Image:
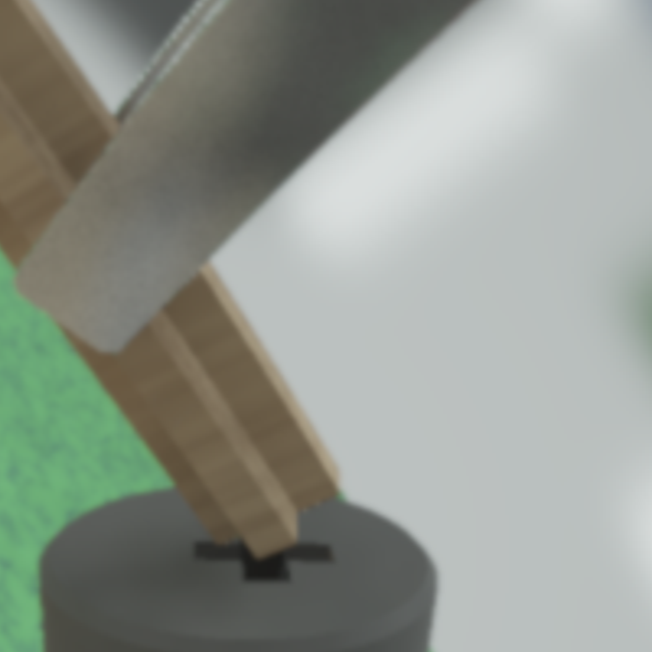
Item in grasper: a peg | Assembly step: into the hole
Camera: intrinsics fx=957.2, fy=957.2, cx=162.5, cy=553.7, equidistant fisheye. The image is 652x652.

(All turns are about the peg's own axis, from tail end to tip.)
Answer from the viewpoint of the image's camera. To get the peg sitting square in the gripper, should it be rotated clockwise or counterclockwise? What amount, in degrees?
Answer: Counterclockwise, 8°
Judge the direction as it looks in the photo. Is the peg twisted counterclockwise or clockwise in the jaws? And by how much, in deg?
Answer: Clockwise, 8°
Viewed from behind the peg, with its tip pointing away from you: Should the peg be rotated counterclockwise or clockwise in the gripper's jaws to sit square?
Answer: Counterclockwise
